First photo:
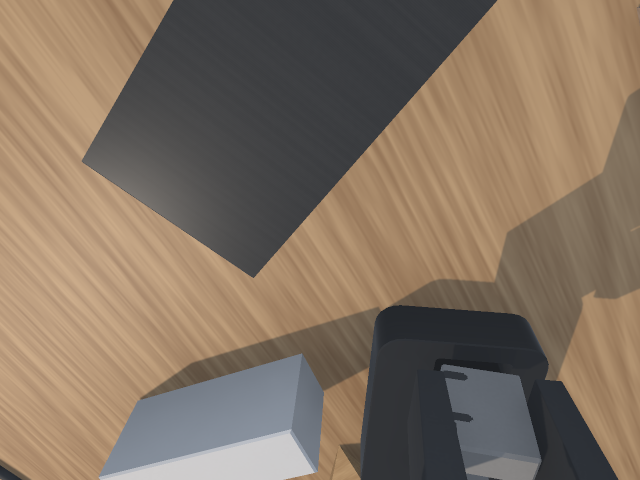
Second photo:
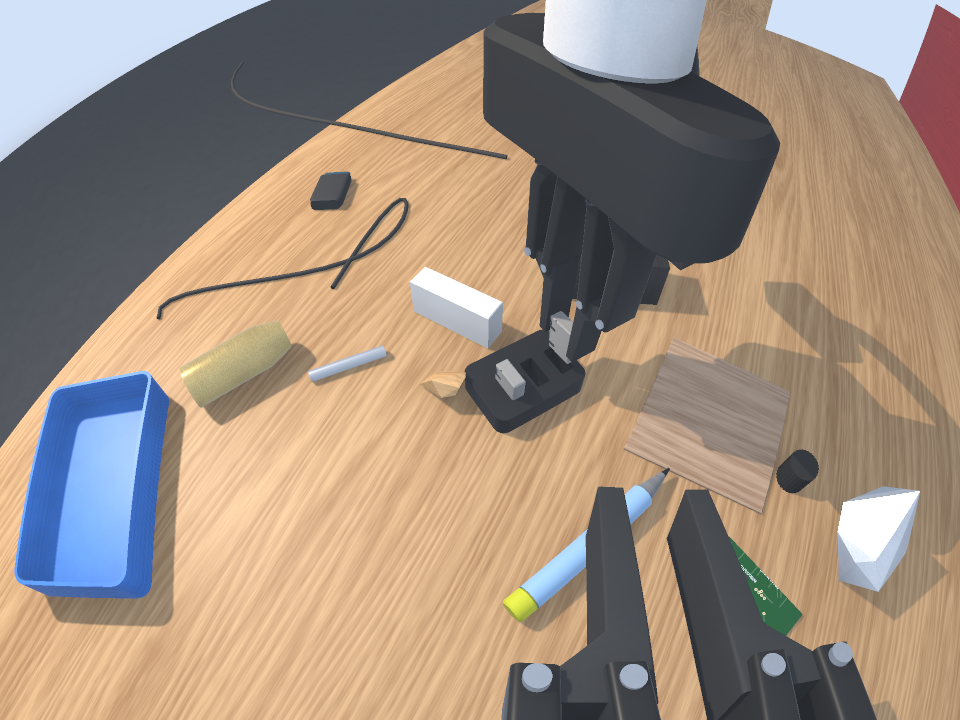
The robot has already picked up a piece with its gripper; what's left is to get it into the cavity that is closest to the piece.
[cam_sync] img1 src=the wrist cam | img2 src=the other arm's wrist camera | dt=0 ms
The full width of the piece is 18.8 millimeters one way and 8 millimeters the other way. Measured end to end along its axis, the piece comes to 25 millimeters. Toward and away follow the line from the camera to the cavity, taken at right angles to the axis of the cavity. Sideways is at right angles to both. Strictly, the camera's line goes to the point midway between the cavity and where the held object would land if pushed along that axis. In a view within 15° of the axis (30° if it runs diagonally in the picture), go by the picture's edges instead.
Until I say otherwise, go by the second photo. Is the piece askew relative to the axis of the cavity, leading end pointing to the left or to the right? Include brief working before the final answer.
Leading end at (563, 352)
20 mm back along its center line: (565, 328)
If it were straight, that would be at (567, 330)
The difference has a component of 2.7 px to the left
At about 1.76 px/mm, that's 2.7 / 1.76 = 1.5 mm
Its tail end leans asin(1.5 / 20) = 4° that way, so its leading end points to the right
=> right

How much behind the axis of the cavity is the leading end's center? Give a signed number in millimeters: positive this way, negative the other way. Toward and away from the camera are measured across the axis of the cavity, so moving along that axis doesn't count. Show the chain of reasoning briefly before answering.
The second photo: leading end at (563, 352), cavity at (558, 359)
The first photo: leading end at (477, 379), cavity at (471, 374)
Let g be the gap along the axis, d the offset away from the second photo's camera, and s the offset to the right in the second photo
s ≈ 1.9 mm
In the second photo it looks 4.8 mm out along the axis: 0.61 g + 0.79 d = 4.8
In the first photo it looks 1.6 mm out along the axis: 0.7 g - 0.67 d - 0.26 s = 1.6
Solving: g = 5.1 mm, d = 2.2 mm
=> 2.2

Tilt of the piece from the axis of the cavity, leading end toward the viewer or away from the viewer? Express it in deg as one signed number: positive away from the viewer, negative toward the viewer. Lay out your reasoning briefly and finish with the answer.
Leading end at (563, 352)
20 mm back along its center line: (565, 328)
If it were straight, that would be at (567, 330)
The difference has a component of 1.8 px away from the viewer
At about 1.33 px/mm, that's 1.8 / 1.33 = 1.4 mm
Its tail end leans asin(1.4 / 20) = 4° that way, so its leading end points toward the viewer
=> -4
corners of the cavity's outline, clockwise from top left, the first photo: (436, 358), (513, 364), (505, 389), (430, 383)
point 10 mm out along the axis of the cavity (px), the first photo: (479, 403)
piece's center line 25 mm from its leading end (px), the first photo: (490, 465)
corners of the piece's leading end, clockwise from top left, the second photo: (550, 345), (558, 341), (576, 359), (567, 363)
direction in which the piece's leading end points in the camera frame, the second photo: [0.05, 0.67, 0.74]
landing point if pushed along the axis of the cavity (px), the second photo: (561, 357)
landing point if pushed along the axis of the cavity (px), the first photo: (473, 365)
